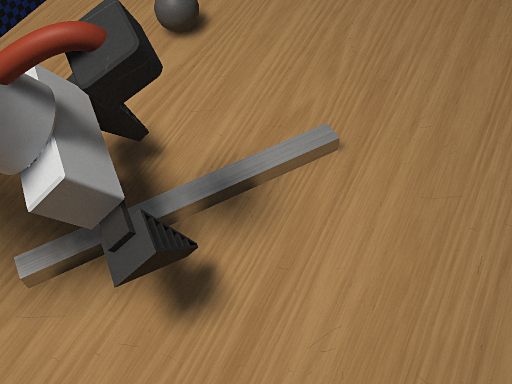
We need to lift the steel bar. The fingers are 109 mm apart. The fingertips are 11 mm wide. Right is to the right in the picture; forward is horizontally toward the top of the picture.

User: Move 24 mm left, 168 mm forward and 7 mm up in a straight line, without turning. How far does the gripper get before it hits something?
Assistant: All the way
